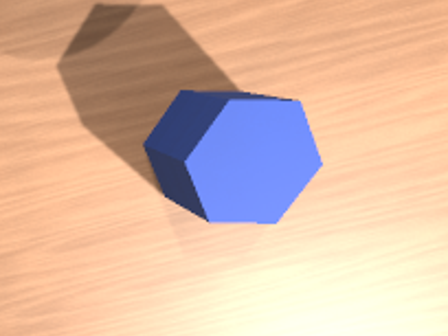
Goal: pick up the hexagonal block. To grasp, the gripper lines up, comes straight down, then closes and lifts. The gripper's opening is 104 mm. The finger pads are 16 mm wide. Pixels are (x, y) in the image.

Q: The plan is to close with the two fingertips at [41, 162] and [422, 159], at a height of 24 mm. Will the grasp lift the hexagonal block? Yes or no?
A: Yes
